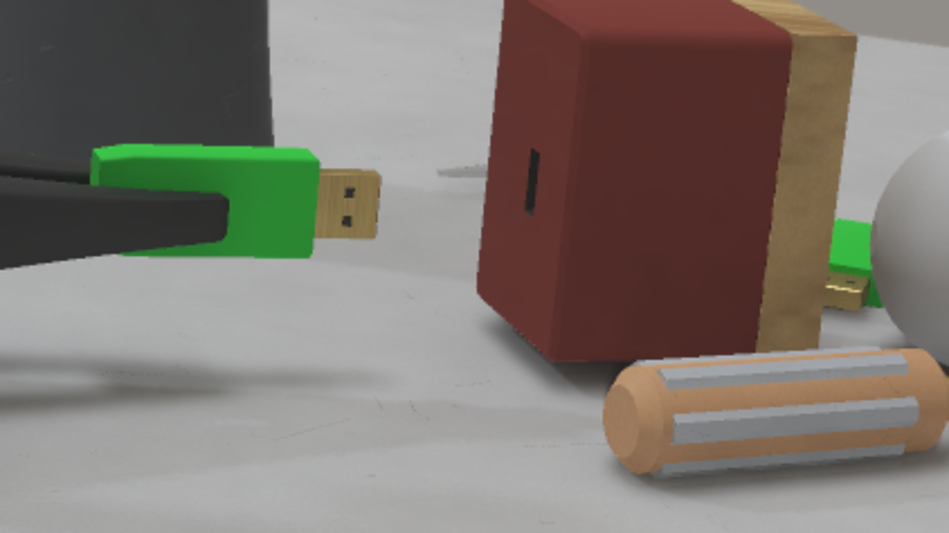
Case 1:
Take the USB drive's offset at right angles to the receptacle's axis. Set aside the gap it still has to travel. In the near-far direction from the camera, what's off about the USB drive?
It's too near the camera.
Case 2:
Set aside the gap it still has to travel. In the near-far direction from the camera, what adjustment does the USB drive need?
Move it farther from the camera.
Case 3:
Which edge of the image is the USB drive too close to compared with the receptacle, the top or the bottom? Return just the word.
bottom
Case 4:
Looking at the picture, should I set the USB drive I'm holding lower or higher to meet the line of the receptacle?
higher
